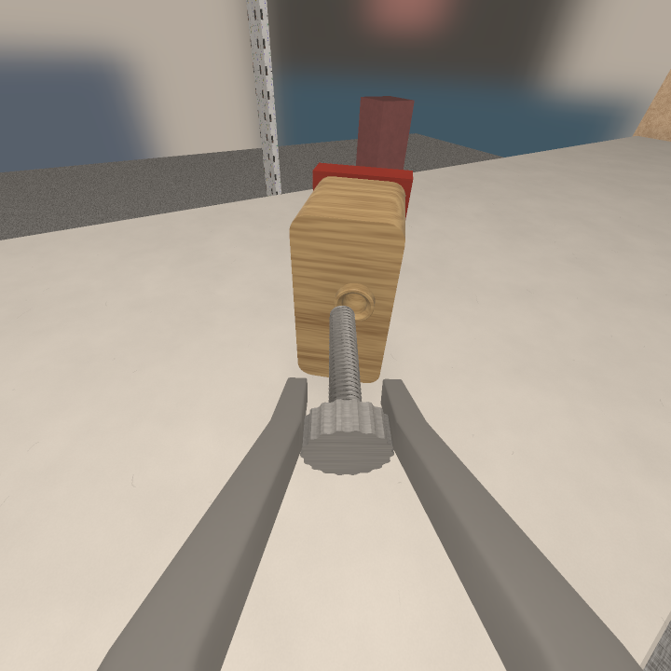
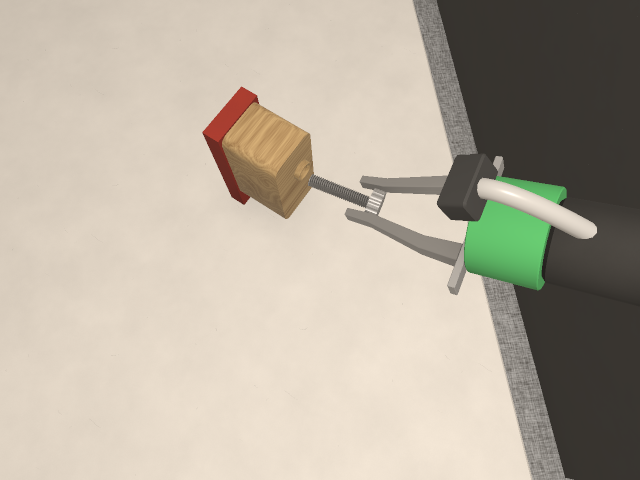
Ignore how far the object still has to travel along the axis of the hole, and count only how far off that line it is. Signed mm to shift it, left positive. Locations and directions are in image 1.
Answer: -4.6 mm
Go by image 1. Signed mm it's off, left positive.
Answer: 4.6 mm
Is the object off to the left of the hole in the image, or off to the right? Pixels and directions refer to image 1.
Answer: It's off to the left.
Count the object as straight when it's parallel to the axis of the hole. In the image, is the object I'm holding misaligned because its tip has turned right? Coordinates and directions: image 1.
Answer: No
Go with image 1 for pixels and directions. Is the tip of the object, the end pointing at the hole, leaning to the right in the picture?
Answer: No
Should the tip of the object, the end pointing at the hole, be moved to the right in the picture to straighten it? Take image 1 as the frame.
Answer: Yes
